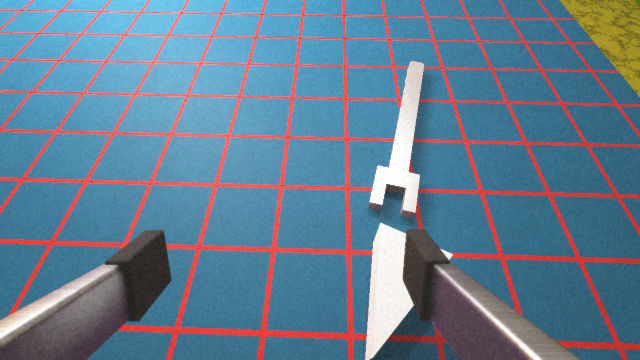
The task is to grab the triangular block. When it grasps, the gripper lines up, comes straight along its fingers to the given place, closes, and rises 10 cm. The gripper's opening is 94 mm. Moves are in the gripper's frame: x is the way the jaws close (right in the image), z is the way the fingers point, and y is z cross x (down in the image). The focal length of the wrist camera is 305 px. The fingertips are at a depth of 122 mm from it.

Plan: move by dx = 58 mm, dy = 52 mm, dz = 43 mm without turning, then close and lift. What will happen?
It's held firmly, and lifts cleanly.
